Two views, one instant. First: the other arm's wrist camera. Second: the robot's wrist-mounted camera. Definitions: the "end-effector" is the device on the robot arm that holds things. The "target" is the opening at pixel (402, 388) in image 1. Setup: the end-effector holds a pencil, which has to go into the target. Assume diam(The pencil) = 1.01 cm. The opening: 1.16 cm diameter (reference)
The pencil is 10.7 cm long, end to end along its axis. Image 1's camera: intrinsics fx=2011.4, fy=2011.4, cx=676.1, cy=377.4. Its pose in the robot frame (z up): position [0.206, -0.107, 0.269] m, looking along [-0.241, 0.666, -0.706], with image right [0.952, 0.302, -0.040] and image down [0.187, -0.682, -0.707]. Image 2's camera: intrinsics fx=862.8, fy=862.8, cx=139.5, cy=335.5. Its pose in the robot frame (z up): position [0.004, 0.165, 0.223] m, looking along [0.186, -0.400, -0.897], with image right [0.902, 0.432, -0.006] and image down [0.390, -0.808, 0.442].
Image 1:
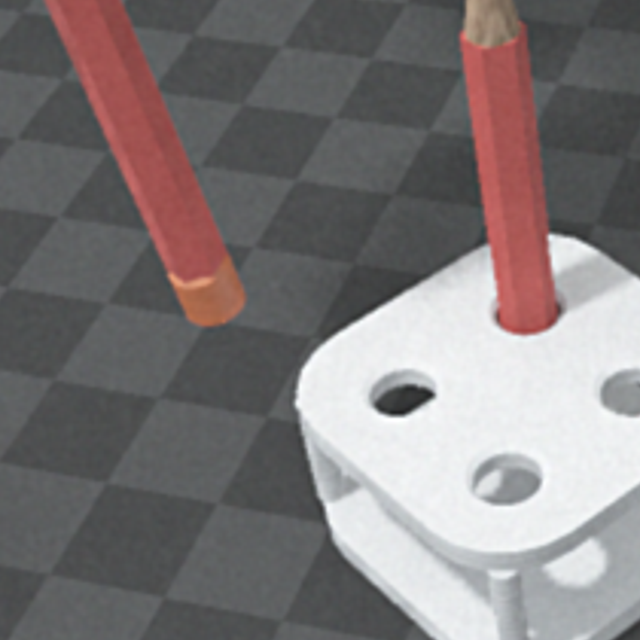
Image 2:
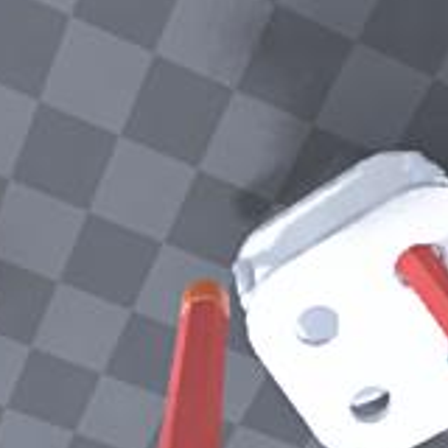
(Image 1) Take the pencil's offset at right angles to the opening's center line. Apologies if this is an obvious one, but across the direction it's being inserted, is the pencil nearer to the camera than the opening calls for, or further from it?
further
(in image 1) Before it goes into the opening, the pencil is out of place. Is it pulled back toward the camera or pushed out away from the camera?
Pushed out
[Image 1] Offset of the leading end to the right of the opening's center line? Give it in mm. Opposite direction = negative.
-26.6
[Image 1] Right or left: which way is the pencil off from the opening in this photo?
It's off to the left.
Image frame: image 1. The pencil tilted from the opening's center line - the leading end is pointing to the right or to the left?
Right
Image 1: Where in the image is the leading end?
(217, 308)
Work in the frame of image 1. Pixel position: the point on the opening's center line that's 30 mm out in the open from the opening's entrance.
(376, 253)
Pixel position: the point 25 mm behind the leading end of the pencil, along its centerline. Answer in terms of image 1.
(168, 196)
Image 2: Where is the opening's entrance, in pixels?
(319, 327)
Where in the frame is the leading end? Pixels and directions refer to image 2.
(206, 298)
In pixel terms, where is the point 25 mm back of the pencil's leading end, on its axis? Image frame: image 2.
(200, 349)
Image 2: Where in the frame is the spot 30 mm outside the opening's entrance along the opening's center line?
(344, 388)
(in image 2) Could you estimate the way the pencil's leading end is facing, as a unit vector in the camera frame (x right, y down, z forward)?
[0.11, -0.45, 0.89]
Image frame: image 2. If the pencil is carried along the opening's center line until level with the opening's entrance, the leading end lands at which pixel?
(203, 278)
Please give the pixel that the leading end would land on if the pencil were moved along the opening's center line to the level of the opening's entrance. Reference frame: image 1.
(231, 357)
